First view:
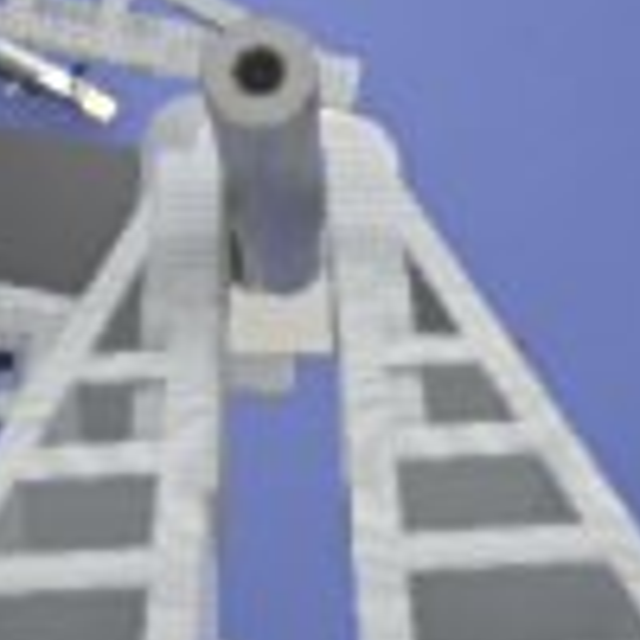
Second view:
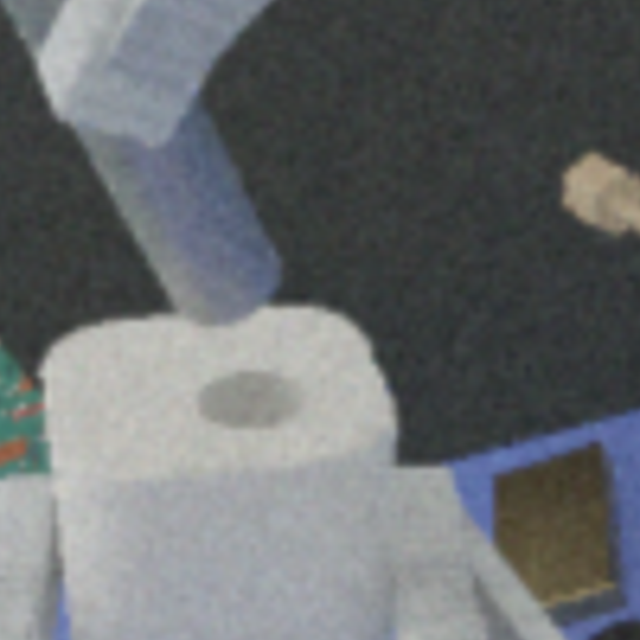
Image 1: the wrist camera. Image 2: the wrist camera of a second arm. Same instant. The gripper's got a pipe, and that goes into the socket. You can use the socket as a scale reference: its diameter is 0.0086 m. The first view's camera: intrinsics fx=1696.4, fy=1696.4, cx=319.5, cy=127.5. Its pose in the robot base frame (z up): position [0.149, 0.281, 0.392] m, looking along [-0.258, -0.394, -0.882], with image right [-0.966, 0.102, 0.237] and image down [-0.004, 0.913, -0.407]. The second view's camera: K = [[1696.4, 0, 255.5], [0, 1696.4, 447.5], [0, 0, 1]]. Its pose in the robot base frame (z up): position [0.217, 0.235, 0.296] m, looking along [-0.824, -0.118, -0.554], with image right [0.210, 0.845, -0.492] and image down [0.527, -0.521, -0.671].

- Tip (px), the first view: [284, 256]
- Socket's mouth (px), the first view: [262, 256]
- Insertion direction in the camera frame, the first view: [-0.26, -0.08, 0.96]
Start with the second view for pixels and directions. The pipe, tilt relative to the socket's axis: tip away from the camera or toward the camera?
Away
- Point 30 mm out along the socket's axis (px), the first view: [337, 309]
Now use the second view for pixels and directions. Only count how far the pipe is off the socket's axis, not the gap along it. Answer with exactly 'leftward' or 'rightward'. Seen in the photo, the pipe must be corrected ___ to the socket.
rightward
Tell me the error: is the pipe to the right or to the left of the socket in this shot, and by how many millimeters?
To the left, 1.5 millimeters
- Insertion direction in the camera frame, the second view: [0.03, 0.84, 0.54]
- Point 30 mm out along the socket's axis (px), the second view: [240, 15]
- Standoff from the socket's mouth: 10.2 mm
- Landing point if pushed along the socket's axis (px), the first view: [261, 242]
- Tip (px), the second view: [227, 284]
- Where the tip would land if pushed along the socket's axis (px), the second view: [232, 403]
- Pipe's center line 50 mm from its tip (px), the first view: [263, 106]
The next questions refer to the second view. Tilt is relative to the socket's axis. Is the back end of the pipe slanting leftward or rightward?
It slants leftward.
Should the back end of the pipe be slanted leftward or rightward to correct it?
It should be slanted rightward.
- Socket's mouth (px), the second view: [252, 399]
